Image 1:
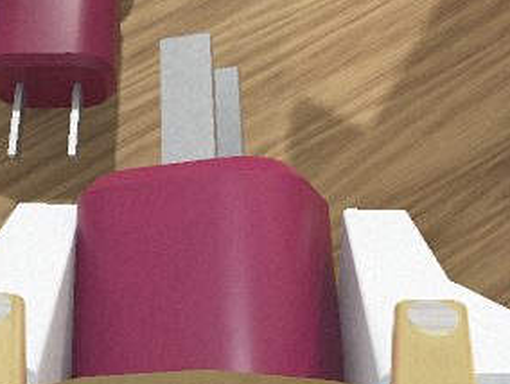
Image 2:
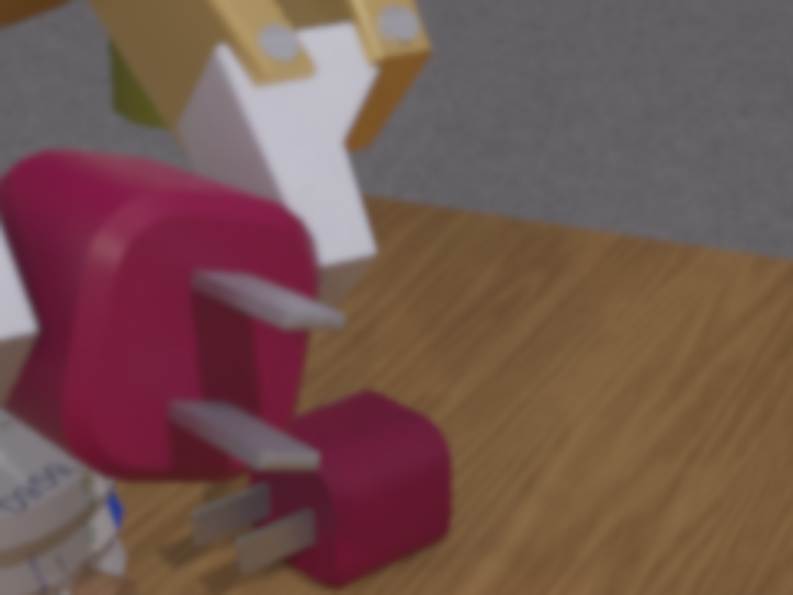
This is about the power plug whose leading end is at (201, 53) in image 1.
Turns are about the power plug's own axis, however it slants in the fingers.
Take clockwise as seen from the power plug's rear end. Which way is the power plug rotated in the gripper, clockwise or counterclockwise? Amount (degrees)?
counterclockwise, 17 degrees
